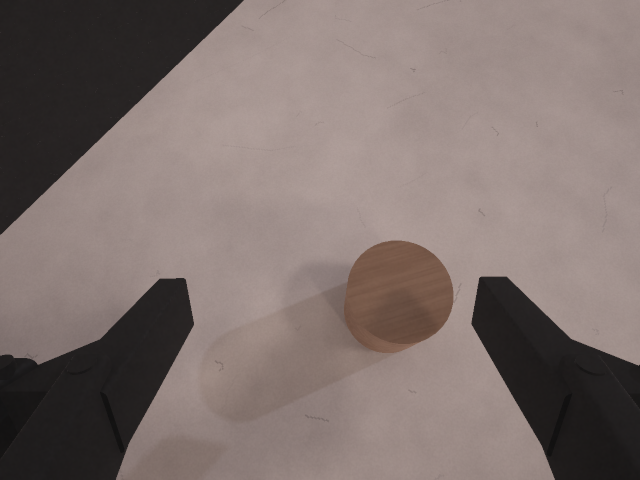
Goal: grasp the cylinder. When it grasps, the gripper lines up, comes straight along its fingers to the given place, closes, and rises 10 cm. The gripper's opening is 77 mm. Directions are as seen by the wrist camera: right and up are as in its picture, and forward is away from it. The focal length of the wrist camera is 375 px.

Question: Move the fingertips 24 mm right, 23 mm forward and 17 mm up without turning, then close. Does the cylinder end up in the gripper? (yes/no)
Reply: no

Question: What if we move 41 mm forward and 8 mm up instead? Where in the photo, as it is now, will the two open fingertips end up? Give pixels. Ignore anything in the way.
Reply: [227, 264] and [429, 263]

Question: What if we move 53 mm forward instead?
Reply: [234, 281] and [421, 280]
